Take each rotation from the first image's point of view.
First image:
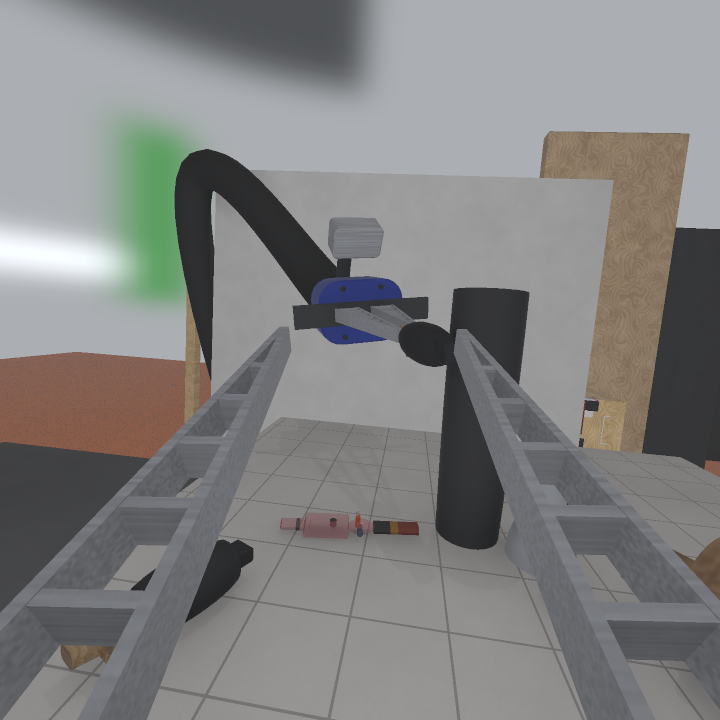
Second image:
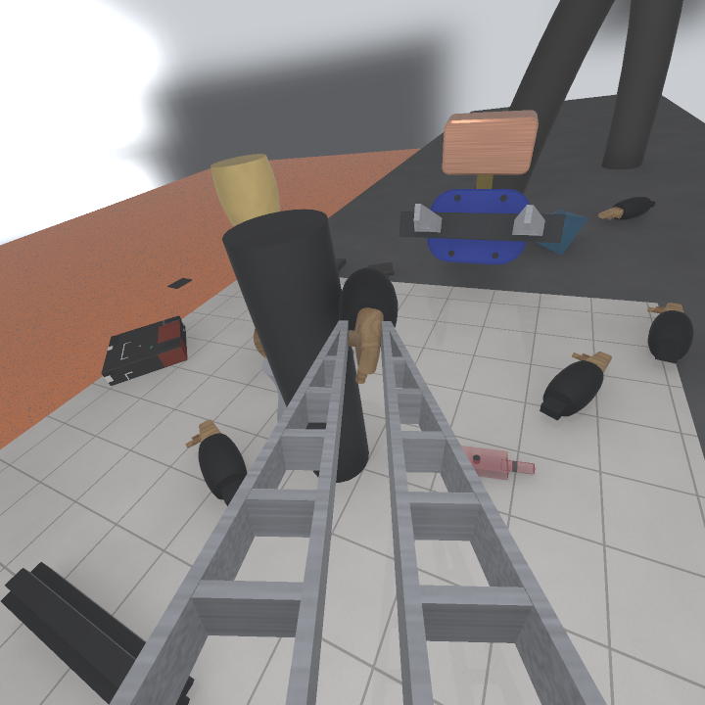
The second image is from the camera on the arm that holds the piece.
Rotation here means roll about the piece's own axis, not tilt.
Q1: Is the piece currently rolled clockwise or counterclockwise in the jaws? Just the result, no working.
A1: Counterclockwise
